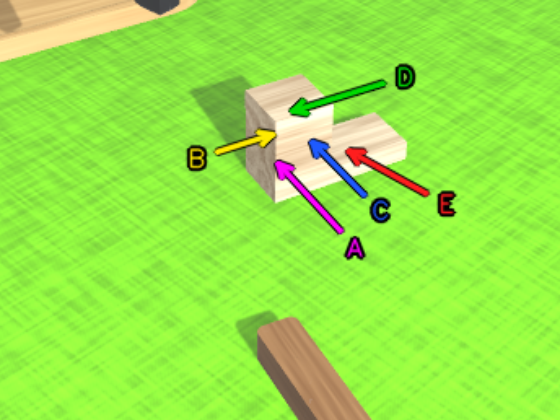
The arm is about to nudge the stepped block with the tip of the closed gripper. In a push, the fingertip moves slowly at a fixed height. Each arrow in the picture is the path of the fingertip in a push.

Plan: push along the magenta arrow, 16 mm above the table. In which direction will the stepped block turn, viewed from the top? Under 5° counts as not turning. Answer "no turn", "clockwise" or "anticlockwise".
clockwise
